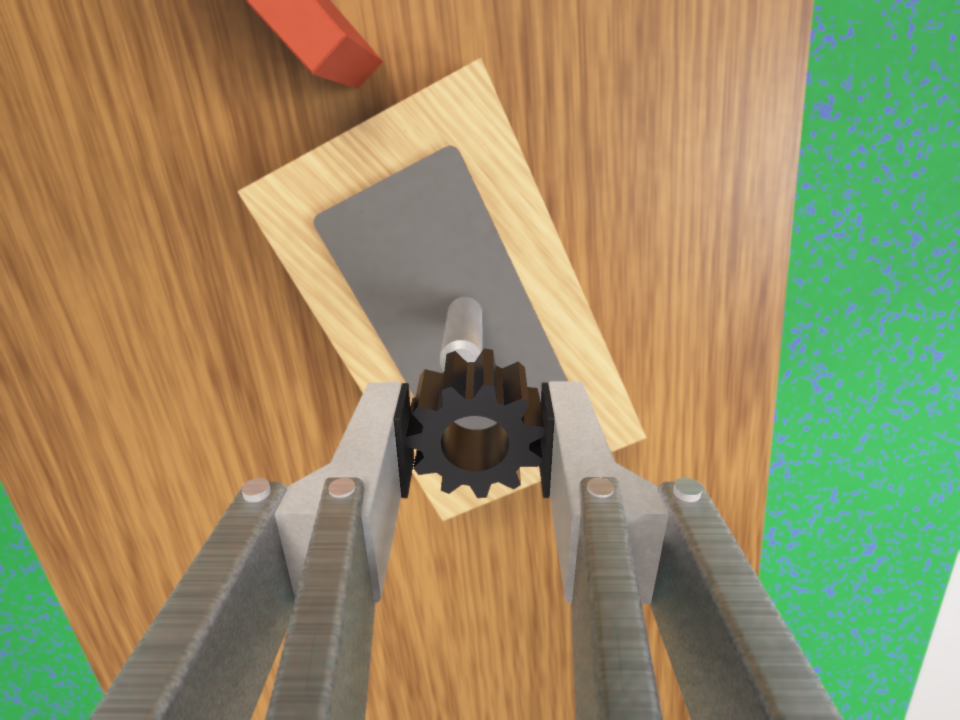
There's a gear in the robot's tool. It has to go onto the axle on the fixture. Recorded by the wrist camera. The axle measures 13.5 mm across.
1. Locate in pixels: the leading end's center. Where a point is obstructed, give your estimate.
(476, 404)

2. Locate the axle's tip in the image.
(461, 362)

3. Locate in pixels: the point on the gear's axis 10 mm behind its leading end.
(475, 427)

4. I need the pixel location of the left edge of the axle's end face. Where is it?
(445, 362)

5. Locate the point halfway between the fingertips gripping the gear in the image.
(475, 421)

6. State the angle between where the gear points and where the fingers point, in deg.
0.0

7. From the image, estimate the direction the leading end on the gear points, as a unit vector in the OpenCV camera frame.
[0.01, -0.48, 0.88]

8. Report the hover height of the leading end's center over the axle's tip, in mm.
33.4

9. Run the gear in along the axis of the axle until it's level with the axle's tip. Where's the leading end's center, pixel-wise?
(476, 356)

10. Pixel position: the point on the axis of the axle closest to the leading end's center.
(457, 411)

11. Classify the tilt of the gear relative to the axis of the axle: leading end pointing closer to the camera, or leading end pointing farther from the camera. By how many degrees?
7.1 degrees closer

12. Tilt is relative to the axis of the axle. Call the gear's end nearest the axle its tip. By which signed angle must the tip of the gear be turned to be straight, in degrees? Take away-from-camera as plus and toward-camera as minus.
+7.1°

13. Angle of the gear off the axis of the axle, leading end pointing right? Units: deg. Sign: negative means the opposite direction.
0.2

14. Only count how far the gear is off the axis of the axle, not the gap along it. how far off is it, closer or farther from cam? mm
closer, 2.4 mm

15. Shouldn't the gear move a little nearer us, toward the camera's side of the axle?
No
